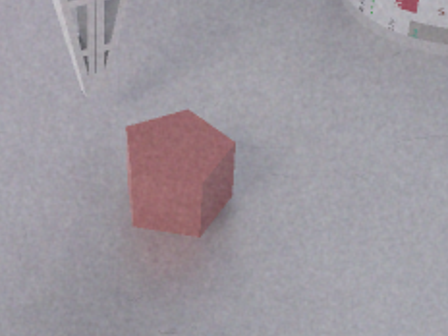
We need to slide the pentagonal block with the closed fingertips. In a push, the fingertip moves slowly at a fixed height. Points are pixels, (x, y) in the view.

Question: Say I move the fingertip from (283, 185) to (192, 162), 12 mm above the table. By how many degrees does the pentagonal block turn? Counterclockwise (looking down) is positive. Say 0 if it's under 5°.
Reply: 22
